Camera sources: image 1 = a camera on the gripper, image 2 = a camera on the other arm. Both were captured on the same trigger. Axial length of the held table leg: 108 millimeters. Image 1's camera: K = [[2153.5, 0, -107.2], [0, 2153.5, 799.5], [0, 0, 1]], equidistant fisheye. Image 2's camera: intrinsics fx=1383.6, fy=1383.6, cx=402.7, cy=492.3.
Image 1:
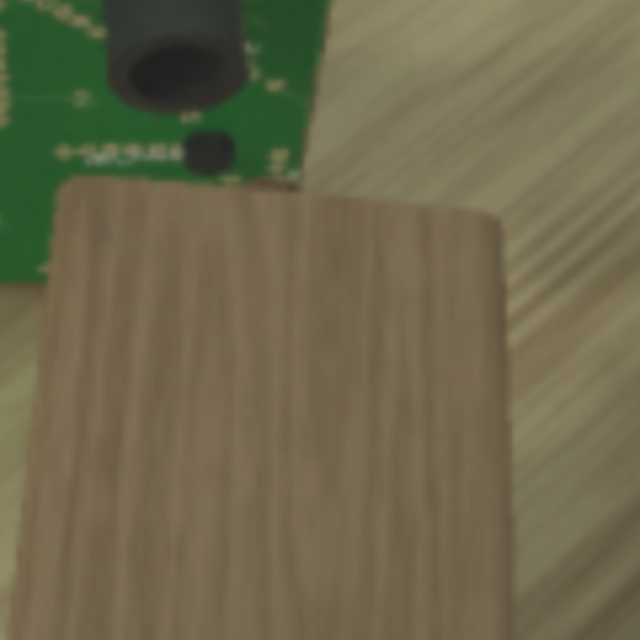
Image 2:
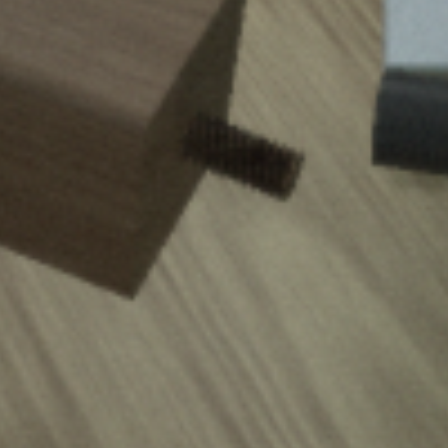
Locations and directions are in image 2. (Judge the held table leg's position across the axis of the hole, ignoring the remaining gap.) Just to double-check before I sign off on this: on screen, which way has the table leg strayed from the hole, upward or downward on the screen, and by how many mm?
Downward, 7.6 mm

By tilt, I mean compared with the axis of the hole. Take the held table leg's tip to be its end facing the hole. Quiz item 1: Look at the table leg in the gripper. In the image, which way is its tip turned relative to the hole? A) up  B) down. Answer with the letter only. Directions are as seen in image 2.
B

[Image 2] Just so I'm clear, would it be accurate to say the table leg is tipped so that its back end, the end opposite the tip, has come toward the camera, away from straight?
Yes

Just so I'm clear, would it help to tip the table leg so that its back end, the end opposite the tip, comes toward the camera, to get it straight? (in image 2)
No
